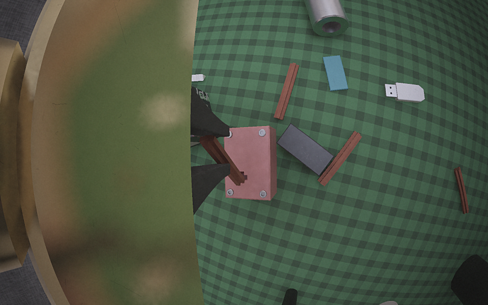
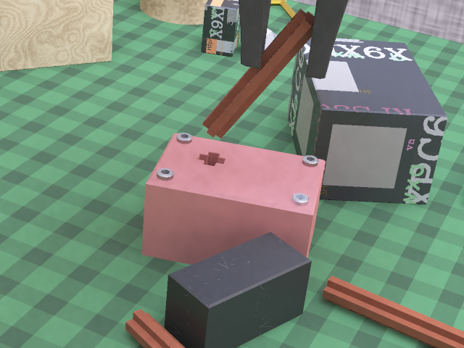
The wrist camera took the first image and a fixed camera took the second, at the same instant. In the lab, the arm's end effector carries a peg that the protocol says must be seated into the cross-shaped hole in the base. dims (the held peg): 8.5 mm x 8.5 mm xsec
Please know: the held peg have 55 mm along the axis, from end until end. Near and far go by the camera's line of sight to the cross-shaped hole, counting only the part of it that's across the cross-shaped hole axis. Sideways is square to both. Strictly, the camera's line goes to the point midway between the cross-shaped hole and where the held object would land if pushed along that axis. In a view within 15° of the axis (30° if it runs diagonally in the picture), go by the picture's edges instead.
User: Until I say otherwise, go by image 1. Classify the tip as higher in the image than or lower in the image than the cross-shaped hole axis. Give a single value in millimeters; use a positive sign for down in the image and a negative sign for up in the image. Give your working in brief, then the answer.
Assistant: Tip at x=239, y=180, cross-shaped hole at x=241, y=177
Gap along the axis ≈ 13.6 mm
Pushed straight in, it lands at x=245, y=177
Its miss has a component of 1.7 px down in the image
Scale that way ≈ 1.23 px/mm
Offset = 1.7 / 1.23 = 1.4 mm
Answer: 1.4
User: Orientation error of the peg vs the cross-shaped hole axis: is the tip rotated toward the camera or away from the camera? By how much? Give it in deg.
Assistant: away, 14 degrees
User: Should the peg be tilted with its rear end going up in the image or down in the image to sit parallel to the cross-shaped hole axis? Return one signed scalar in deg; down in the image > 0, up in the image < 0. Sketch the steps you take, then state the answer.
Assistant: Tip at x=239, y=180
50 mm back along its center line: x=210, y=144
If it were straight, that would be at x=204, y=194
The difference has a component of 45.4 px up in the image
At about 1.92 px/mm, that's 45.4 / 1.92 = 23.6 mm
Its rear end leans asin(23.6 / 50) = 28° that way, so its tip points down in the image
Answer: 28
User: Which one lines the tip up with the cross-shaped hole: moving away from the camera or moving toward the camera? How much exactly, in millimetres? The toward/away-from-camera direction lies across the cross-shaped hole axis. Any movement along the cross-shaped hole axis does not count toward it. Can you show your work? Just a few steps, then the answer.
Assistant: Image 1: tip at x=239, y=180, cross-shaped hole at x=241, y=177
Image 2: tip at x=212, y=129, cross-shaped hole at x=211, y=158
Let g be the gap along the axis, d the offset away from image 1's camera, and s the offset downward in image 1
s ≈ 1.3 mm
In image 1 it looks 2.3 mm out along the axis: 0.37 g + 0.93 d - 0.01 s = 2.3
In image 2 it looks 10.3 mm out along the axis: 0.87 g + 0.48 d - 0.11 s = 10.3
Solving: g = 13.6 mm, d = -2.9 mm
Answer: away, 2.9 mm
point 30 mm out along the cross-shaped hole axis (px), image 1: x=226, y=183
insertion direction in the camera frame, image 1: [0.33, -0.01, 0.94]
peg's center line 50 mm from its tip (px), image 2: x=299, y=29
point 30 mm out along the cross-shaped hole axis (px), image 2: x=218, y=84
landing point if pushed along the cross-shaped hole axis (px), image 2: x=209, y=162
